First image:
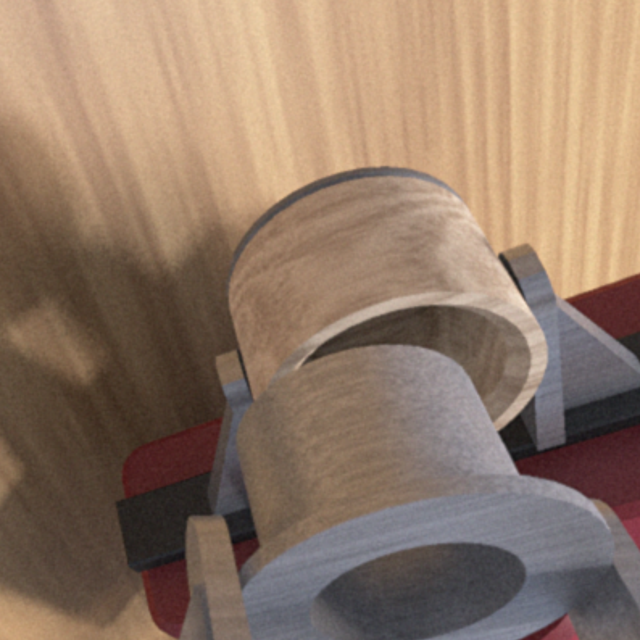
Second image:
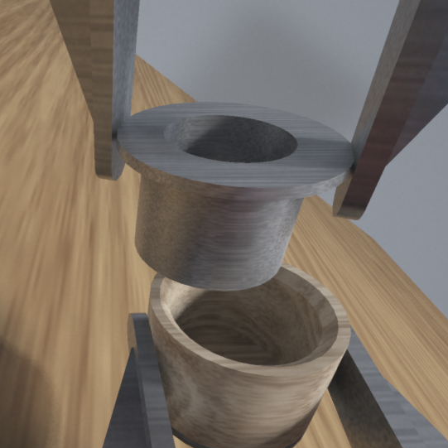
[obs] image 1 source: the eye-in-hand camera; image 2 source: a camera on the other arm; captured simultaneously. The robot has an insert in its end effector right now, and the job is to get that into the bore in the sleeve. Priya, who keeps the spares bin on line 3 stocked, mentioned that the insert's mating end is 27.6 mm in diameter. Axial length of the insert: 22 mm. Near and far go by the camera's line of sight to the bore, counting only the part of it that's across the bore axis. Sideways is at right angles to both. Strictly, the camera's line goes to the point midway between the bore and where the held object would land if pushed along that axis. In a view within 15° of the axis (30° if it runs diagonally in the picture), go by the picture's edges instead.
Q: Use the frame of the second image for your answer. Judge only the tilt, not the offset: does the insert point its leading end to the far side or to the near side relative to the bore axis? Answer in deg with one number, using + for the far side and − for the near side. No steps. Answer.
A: 0
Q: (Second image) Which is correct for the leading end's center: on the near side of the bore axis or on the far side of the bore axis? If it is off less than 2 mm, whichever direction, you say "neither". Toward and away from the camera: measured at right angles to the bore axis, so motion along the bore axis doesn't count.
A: Far side
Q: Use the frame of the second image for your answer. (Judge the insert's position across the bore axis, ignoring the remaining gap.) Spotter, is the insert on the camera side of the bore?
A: No
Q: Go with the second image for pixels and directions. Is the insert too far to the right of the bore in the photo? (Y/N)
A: N
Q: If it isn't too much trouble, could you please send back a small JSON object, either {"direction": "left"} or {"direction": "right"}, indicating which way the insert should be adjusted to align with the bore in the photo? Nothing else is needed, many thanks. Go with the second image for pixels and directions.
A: {"direction": "right"}
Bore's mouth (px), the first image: (399, 395)
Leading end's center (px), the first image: (352, 426)
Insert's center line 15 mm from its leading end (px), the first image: (392, 535)
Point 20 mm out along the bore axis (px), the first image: (455, 528)
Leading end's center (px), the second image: (205, 245)
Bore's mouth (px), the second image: (244, 302)
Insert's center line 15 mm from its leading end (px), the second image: (219, 176)
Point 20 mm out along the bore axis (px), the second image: (269, 212)
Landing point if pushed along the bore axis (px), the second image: (198, 277)
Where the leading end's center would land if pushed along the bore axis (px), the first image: (334, 375)
